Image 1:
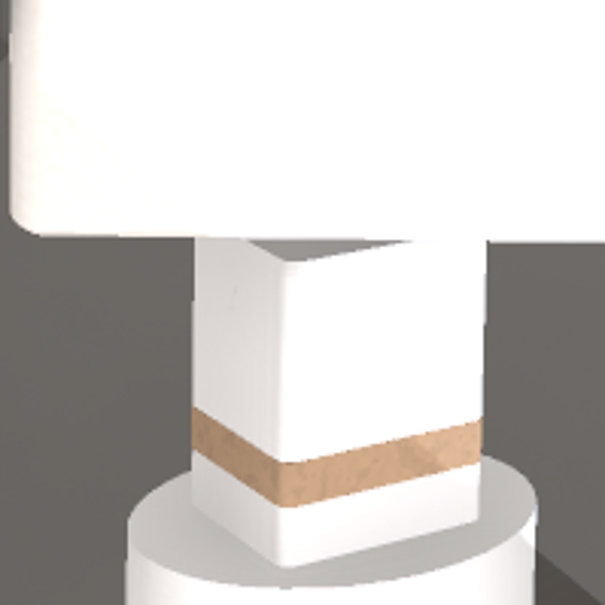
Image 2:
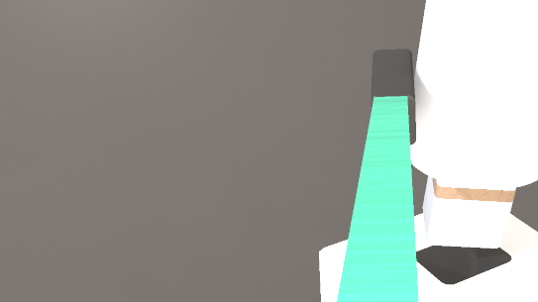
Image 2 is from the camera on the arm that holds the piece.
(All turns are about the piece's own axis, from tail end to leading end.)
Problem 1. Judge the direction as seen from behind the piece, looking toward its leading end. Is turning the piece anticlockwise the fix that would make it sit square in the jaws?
no

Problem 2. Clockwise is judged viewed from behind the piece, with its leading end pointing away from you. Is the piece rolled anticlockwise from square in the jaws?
yes

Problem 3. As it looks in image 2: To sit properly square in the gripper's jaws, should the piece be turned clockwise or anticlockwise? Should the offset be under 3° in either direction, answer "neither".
neither
